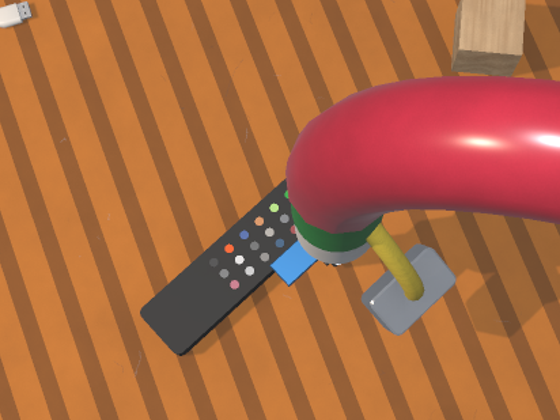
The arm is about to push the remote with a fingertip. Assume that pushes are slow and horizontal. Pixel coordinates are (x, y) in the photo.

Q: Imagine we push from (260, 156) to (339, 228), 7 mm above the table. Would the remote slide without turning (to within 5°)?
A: No.
